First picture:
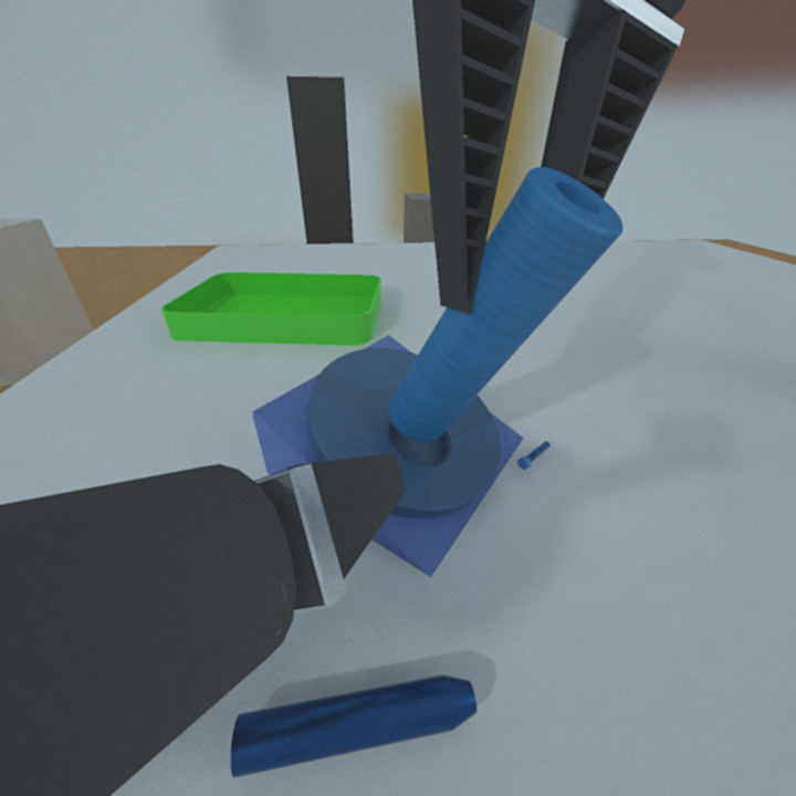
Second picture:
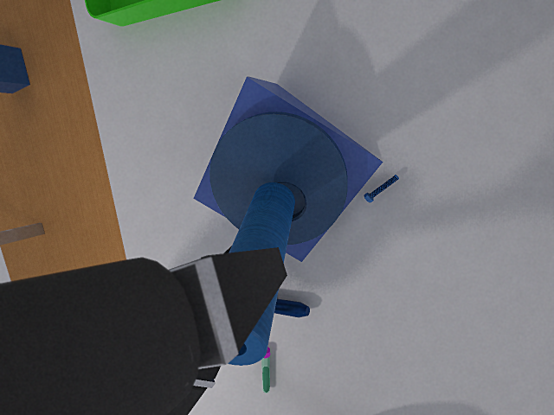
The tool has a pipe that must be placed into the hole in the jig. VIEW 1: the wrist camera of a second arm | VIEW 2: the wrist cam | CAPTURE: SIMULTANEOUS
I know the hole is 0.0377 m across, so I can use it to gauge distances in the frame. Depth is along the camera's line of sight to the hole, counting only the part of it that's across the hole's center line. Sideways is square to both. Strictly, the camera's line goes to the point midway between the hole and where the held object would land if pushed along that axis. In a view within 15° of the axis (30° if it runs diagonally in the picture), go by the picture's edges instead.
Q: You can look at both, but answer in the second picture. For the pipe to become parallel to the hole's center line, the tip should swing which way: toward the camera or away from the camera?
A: away
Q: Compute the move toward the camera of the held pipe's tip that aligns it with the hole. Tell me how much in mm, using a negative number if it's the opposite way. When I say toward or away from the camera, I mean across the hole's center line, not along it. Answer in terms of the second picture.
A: -3.5
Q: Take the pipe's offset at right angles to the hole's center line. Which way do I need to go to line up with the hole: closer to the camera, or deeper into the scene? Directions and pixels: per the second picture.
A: Deeper into the scene.
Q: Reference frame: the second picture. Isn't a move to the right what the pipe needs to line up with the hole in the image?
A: Yes
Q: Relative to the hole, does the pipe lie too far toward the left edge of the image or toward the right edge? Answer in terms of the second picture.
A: It lies too far toward the left edge.
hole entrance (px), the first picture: (420, 437)
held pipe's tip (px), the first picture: (417, 415)
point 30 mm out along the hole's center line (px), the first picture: (439, 406)
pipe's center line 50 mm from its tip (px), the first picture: (455, 363)
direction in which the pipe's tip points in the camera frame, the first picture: [-0.35, 0.56, 0.75]
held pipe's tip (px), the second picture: (274, 200)
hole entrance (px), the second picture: (284, 202)
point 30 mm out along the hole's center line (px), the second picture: (277, 218)
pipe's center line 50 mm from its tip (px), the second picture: (263, 235)
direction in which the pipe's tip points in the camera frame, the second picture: [0.15, -0.54, 0.83]
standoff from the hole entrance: 11.2 mm
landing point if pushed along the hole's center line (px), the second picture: (276, 195)
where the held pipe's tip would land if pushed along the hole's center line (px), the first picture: (411, 426)
